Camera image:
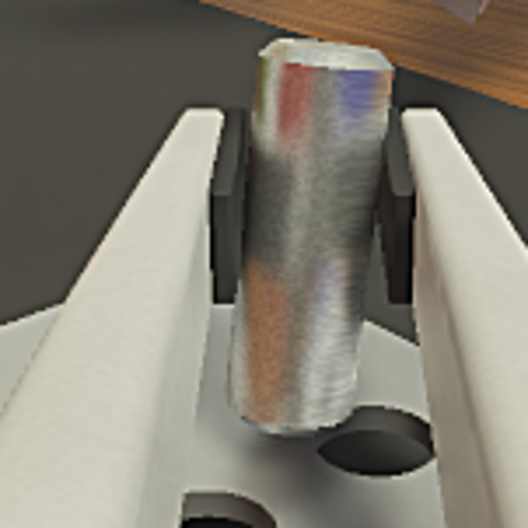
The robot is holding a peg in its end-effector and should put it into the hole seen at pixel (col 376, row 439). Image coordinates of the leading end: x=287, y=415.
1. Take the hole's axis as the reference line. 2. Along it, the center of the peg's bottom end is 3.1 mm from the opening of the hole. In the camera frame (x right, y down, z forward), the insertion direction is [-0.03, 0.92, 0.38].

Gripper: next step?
Swing the peg's tail end 4° to the left and 11° toward the viewer, pivoting on its leading end. Shift the peg 9 mm to the right and 1 mm away from the viewer. Then slide it straight in.

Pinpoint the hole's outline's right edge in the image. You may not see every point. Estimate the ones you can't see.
x=439, y=441

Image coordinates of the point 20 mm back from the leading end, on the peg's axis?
x=307, y=230

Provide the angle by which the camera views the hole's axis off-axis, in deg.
56

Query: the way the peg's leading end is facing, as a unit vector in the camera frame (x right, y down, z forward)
[-0.11, 0.98, 0.19]

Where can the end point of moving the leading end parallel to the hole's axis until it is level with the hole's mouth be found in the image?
x=286, y=440
